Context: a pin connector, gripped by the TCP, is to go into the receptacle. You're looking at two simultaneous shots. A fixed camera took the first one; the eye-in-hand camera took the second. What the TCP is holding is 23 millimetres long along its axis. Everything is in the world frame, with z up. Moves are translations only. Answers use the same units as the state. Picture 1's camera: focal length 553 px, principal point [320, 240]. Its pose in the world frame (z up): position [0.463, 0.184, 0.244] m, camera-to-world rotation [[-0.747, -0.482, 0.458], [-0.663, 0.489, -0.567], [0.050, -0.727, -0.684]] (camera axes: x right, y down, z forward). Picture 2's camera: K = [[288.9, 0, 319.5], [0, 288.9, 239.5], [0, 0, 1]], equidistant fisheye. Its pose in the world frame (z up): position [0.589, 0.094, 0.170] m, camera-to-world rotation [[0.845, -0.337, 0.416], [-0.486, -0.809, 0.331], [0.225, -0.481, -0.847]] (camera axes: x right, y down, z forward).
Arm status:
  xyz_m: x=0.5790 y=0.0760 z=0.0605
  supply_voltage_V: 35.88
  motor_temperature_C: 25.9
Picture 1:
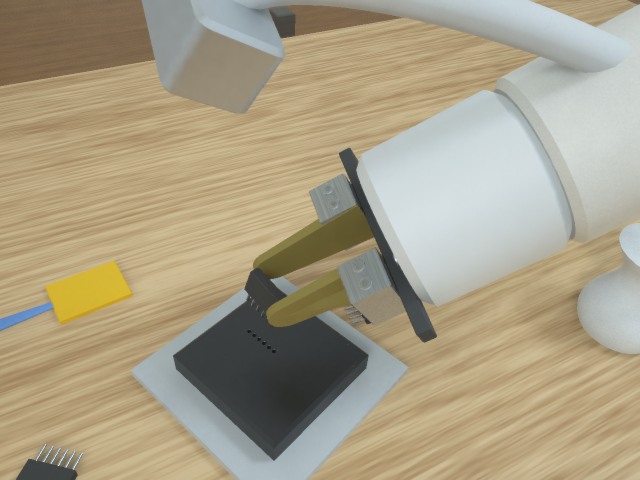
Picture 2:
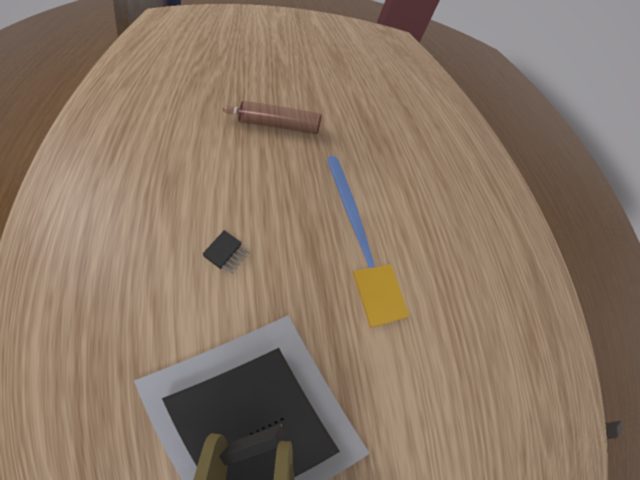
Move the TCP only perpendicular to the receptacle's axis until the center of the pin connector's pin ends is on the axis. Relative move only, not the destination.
x=0.0026 y=-0.0029 z=0.0000
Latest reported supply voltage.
35.88 V
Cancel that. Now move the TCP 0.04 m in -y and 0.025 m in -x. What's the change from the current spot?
x=-0.0250 y=-0.0400 z=0.0000
